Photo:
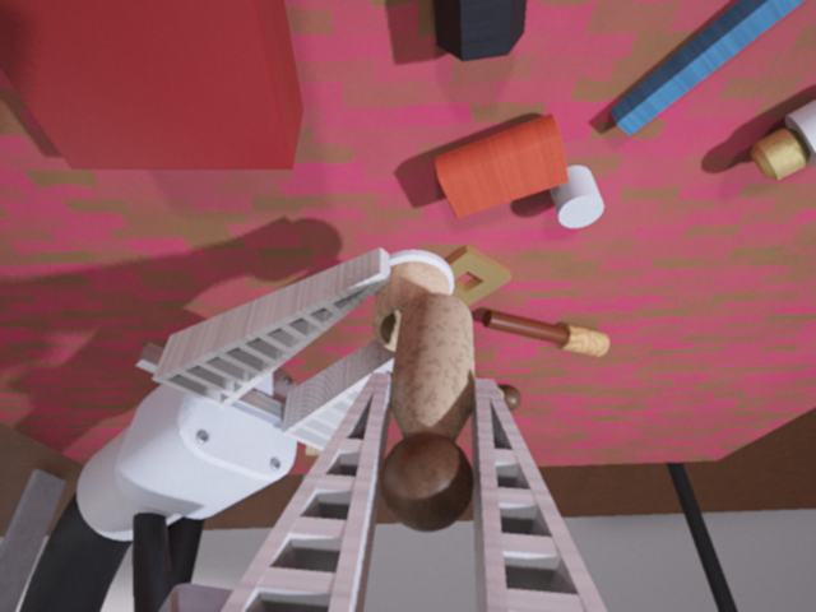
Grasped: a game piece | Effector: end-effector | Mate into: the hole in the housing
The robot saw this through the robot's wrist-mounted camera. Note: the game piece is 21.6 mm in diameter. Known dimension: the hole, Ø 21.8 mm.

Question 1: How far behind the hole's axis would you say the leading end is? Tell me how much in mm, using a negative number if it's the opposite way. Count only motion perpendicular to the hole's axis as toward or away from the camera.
-9.4

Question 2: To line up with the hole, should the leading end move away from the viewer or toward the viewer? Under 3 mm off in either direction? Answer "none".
away

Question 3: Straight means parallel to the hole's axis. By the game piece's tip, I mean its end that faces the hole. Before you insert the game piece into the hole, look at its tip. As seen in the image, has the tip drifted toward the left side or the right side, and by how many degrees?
The right side, 4.7 degrees

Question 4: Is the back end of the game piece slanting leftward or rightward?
It slants leftward.

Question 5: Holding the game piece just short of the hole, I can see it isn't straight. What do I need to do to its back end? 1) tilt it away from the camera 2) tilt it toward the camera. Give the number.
1

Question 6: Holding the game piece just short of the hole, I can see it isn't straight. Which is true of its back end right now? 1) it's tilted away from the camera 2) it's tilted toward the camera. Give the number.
2
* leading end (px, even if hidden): (436, 320)
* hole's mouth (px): (413, 330)
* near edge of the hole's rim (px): (411, 307)
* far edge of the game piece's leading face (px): (436, 346)
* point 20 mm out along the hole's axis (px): (414, 382)
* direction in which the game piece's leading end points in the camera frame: [0.09, -0.59, 0.80]
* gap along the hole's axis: 4.4 mm
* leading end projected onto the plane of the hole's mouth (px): (435, 310)
